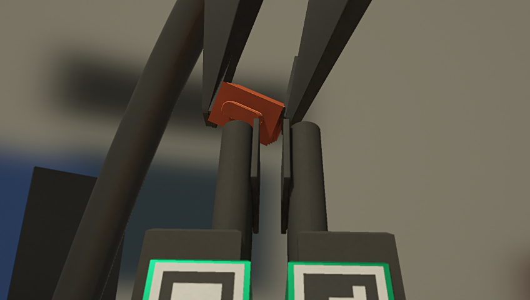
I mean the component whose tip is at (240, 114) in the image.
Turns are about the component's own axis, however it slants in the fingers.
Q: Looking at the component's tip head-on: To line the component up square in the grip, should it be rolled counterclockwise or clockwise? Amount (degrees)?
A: 17° counterclockwise
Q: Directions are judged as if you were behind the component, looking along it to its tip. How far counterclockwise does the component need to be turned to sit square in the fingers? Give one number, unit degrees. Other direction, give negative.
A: -17
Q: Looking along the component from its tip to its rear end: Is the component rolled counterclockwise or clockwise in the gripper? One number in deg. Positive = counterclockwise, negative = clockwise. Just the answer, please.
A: -17
